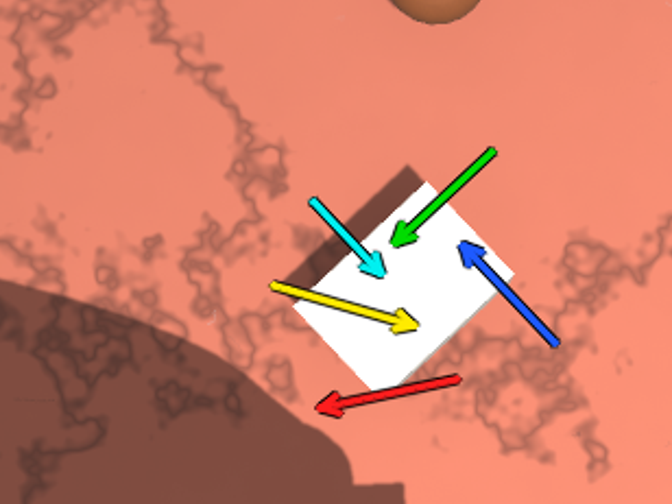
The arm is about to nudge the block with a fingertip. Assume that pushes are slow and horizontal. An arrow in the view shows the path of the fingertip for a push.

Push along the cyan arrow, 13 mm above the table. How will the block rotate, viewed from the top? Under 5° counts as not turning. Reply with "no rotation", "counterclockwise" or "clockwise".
no rotation
